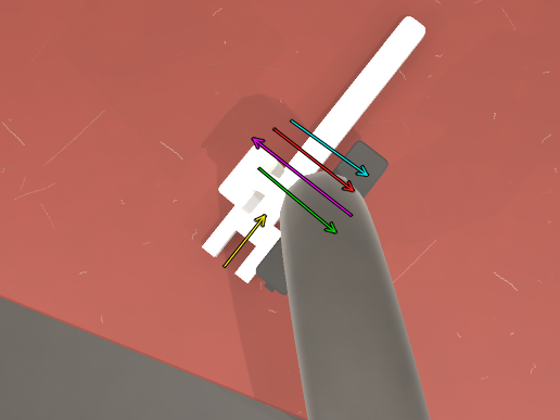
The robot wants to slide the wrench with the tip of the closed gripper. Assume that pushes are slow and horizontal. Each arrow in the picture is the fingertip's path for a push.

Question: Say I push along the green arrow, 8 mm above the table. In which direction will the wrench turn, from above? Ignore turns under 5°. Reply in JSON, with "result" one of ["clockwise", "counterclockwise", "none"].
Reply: {"result": "counterclockwise"}
